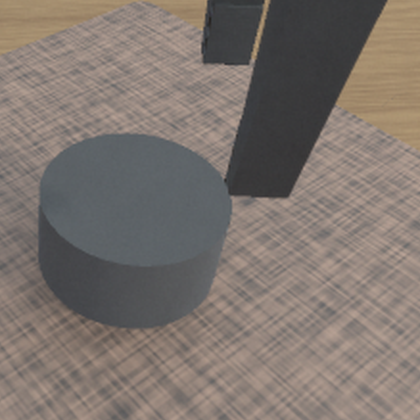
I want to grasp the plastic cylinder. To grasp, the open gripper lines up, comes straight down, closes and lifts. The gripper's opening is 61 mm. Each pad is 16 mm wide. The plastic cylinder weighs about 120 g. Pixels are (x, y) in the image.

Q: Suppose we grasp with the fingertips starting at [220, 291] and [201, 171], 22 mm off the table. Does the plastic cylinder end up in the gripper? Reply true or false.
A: false
